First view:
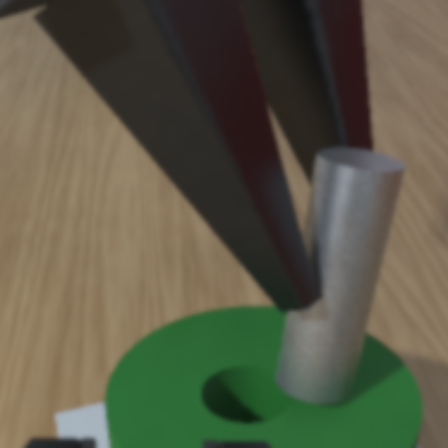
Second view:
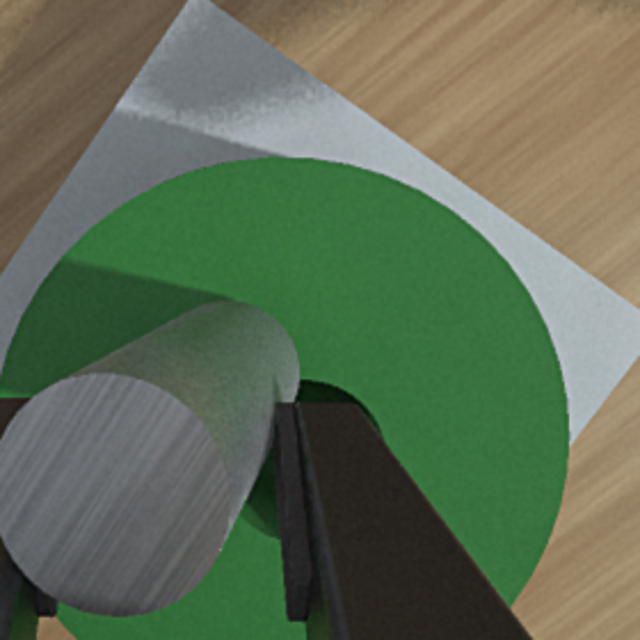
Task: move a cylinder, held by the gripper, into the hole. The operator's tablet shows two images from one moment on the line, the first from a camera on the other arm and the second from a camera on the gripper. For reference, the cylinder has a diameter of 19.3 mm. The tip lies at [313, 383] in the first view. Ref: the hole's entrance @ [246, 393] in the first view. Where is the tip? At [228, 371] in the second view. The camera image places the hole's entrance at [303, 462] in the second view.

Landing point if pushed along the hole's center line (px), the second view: [227, 367]
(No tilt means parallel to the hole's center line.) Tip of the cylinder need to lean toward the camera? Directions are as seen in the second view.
Yes
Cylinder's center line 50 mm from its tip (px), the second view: [132, 470]
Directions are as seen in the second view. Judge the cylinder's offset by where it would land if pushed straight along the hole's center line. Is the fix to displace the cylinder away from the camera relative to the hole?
Yes
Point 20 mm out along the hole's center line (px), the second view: [322, 512]
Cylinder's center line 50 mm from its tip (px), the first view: [354, 192]
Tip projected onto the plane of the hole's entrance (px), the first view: [312, 389]
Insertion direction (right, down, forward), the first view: [0.05, 0.82, 0.57]
